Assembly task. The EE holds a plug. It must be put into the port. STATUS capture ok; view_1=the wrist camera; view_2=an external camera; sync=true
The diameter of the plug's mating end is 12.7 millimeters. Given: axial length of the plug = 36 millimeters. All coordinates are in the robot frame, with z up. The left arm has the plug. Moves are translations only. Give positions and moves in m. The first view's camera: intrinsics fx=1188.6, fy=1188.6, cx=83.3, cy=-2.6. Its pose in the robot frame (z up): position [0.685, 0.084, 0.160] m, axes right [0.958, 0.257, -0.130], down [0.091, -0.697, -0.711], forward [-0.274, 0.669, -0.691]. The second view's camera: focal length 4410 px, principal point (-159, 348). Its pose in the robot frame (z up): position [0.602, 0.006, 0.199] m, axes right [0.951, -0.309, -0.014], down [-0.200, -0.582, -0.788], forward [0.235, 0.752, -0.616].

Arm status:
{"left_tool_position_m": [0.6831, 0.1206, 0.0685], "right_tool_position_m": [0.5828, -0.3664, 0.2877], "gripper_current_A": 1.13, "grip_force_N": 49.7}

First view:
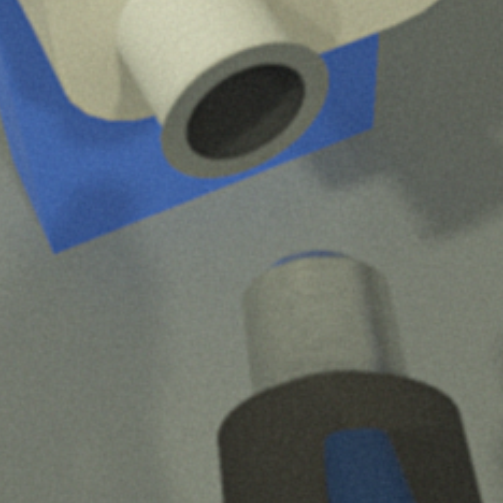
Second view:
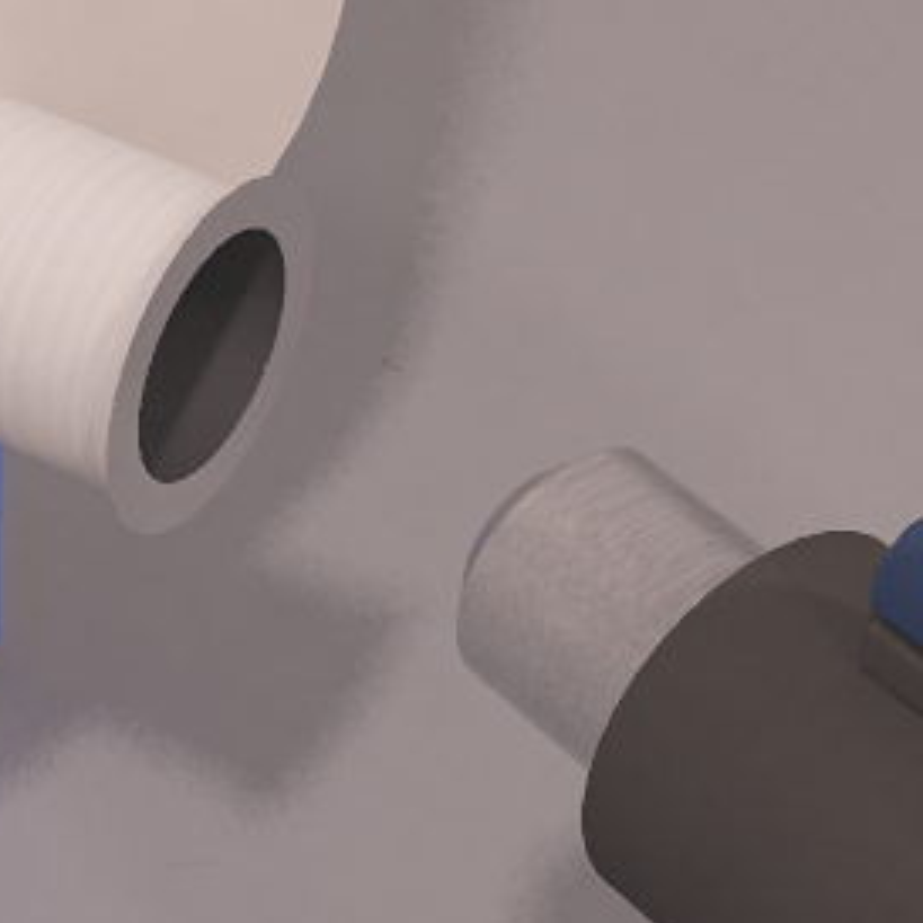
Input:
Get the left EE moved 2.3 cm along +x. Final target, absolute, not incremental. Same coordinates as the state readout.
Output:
[0.7061, 0.1206, 0.0685]
